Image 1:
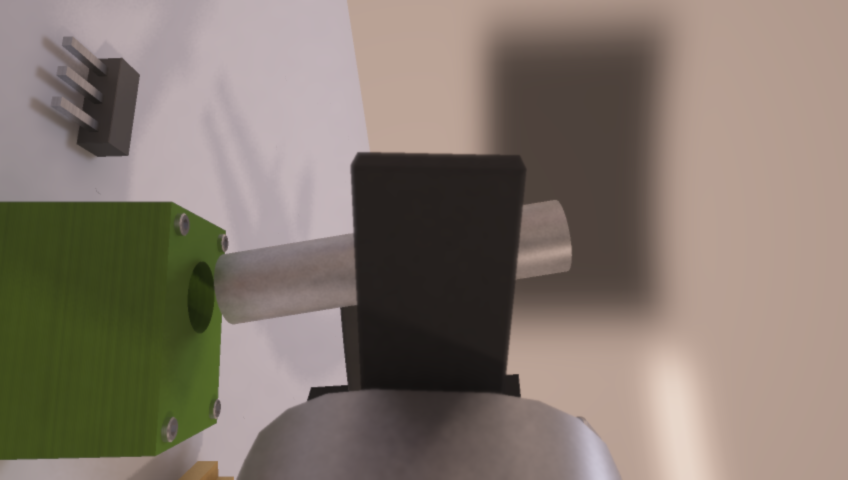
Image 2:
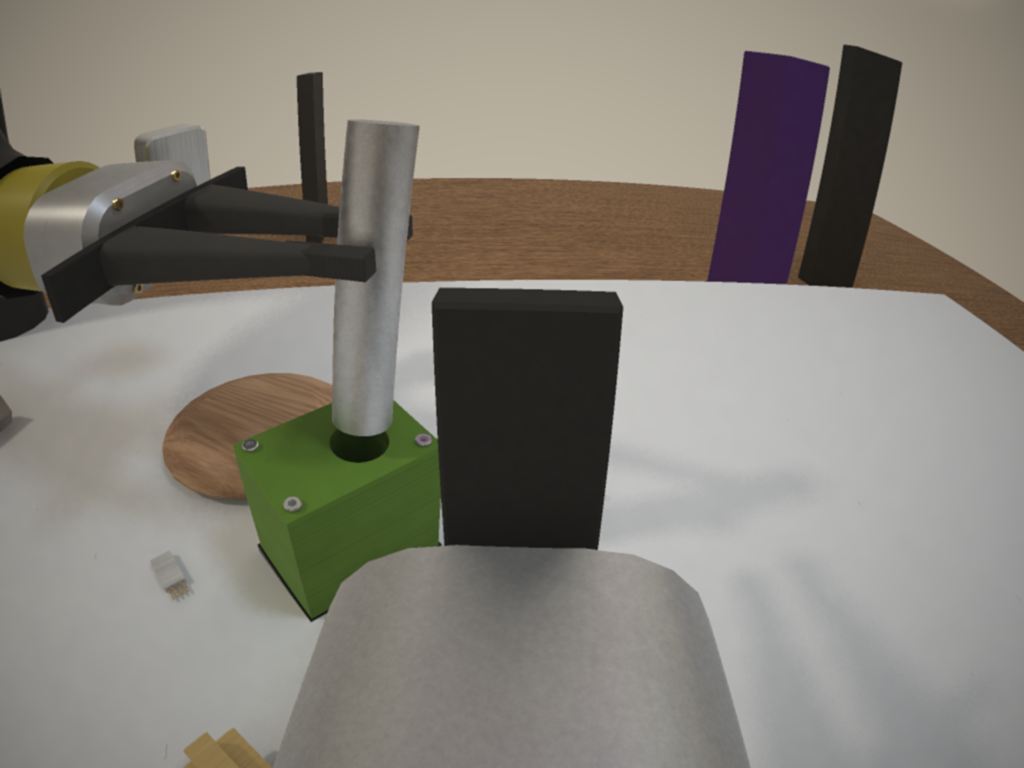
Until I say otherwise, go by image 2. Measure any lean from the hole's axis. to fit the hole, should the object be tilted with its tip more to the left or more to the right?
right
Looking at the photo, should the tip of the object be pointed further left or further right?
It should be pointed further right.
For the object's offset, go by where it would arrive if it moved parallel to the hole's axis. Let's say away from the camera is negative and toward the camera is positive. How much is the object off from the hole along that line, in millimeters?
-2.1 mm
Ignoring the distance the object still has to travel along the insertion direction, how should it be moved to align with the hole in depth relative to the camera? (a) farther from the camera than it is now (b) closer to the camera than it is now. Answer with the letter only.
b
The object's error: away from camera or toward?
Away from the camera.
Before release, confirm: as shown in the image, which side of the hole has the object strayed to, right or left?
Right
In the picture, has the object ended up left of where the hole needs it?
No
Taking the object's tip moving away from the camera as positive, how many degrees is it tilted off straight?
-9°
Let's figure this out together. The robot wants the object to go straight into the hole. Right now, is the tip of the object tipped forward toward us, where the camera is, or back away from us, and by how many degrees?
Forward toward us, 9 degrees.
